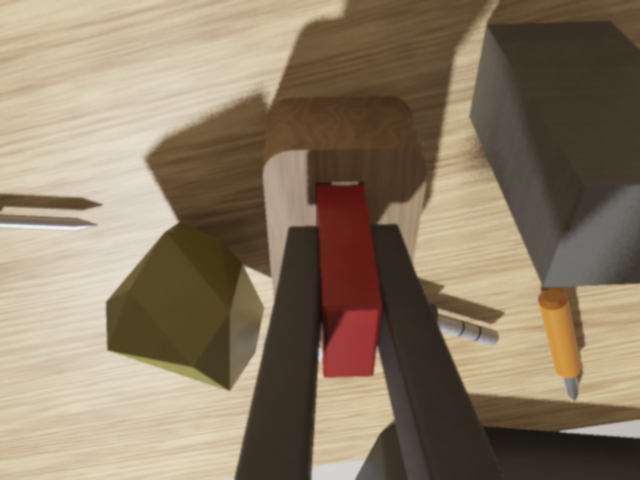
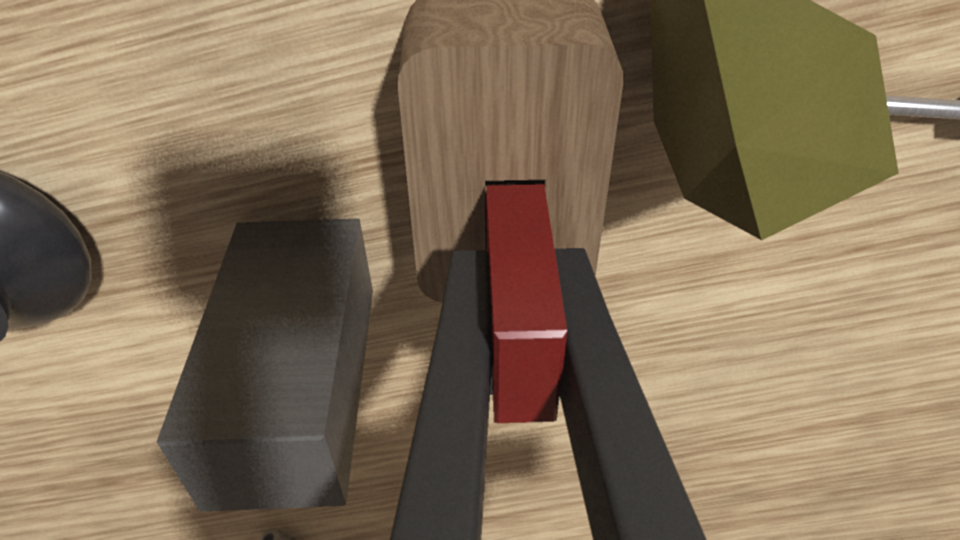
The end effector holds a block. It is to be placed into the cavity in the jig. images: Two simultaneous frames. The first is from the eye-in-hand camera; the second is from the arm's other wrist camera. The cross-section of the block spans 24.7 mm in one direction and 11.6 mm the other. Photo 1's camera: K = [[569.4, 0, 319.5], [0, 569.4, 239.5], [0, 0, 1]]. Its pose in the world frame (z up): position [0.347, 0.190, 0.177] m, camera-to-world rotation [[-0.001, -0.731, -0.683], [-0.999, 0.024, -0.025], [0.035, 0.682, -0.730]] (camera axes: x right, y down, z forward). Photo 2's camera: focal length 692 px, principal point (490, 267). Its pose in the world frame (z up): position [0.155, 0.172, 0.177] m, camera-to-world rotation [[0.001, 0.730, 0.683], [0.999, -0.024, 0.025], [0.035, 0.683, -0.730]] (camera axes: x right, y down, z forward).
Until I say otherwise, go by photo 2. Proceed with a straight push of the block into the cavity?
Yes. It's lined up and straight, so slide it straight in.
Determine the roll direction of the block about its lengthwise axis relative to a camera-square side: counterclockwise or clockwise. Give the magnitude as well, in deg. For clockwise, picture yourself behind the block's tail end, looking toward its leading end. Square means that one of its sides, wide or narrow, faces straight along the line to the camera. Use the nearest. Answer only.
5 degrees clockwise
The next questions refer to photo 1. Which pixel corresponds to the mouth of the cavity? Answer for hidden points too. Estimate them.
(339, 220)
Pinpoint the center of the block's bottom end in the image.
(339, 220)
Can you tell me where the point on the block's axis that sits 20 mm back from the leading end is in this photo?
(344, 275)
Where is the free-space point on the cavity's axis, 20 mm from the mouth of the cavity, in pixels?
(344, 275)
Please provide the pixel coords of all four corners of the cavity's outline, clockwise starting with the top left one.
(315, 182), (364, 181), (359, 254), (316, 255)
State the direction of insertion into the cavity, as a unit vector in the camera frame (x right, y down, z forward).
[-0.04, -0.68, 0.73]
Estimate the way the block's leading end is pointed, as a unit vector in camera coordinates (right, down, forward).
[-0.04, -0.68, 0.73]
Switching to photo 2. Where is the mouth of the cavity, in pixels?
(513, 228)
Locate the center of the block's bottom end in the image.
(513, 230)
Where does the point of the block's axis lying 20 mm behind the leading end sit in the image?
(520, 297)
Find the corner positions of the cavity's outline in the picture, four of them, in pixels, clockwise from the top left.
(484, 180), (545, 179), (539, 271), (485, 272)
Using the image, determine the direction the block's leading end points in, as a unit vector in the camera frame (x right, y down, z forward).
[-0.04, -0.68, 0.73]
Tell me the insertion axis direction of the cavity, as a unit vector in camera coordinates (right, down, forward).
[-0.04, -0.68, 0.73]
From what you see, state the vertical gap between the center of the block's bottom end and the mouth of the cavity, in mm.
0.2
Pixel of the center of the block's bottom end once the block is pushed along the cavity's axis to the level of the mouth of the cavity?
(513, 229)
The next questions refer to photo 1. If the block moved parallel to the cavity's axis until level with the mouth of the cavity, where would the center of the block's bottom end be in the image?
(339, 219)
